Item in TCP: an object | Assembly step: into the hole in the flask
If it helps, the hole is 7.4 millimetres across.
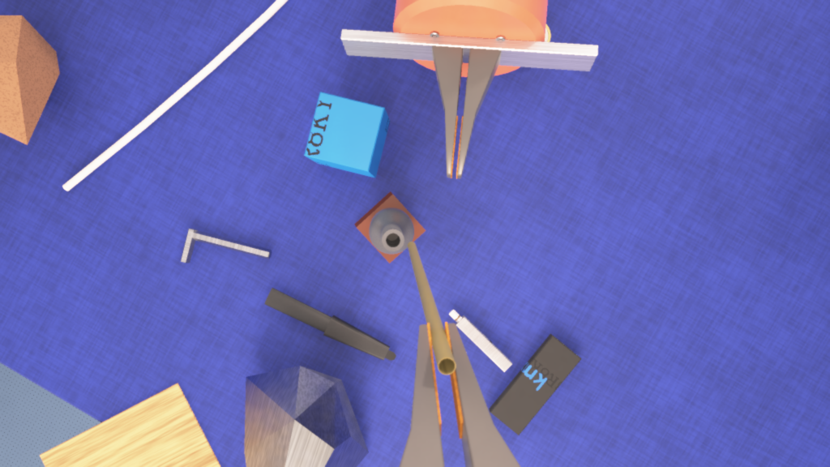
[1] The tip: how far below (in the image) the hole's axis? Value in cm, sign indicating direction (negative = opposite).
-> 0.15
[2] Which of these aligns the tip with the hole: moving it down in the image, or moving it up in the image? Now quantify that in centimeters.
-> 0.15 cm up
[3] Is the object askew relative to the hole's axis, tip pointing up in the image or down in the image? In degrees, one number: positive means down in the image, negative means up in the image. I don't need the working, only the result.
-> -2.5
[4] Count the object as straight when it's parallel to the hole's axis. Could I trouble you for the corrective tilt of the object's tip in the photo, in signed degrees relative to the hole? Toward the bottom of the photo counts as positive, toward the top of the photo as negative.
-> +2.5°
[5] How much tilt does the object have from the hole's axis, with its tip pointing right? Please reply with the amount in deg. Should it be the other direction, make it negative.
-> 0.1
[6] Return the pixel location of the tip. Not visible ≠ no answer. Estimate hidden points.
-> [411, 245]
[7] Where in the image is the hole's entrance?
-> [393, 240]
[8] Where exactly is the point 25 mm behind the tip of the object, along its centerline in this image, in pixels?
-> [414, 254]
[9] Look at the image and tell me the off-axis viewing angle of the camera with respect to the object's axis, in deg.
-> 10.2
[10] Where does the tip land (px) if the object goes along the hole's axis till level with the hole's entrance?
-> [410, 243]
